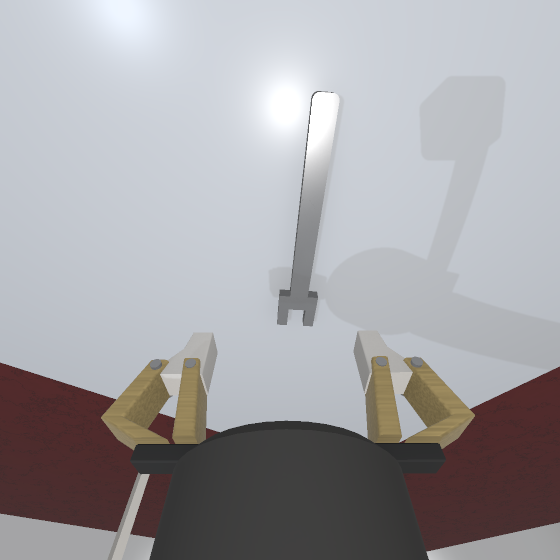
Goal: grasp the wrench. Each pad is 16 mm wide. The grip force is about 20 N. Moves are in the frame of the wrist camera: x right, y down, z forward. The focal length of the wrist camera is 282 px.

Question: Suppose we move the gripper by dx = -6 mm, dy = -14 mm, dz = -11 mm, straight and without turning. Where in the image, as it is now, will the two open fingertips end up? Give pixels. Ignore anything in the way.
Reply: [197, 318] and [347, 316]

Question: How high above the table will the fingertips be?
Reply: 88 mm

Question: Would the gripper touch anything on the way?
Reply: No

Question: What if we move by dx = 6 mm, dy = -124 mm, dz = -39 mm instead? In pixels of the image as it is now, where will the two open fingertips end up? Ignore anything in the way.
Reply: [208, 33] and [400, 28]

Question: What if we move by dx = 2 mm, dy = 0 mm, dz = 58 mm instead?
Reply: [236, 325] and [336, 324]

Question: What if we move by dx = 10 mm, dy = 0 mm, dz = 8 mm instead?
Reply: [236, 339] and [369, 338]

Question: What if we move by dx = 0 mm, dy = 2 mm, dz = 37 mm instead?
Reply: [228, 333] and [339, 332]
